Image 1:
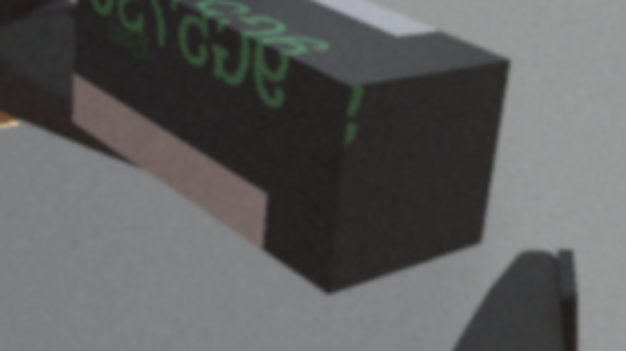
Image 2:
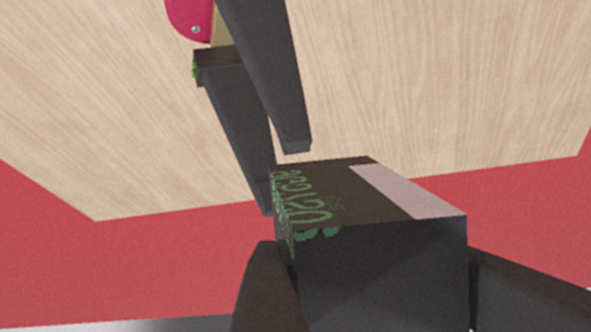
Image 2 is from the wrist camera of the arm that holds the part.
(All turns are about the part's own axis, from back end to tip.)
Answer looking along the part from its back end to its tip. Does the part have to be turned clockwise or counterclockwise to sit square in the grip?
Clockwise
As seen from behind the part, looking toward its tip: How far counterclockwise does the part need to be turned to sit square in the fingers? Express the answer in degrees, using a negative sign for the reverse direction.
-6
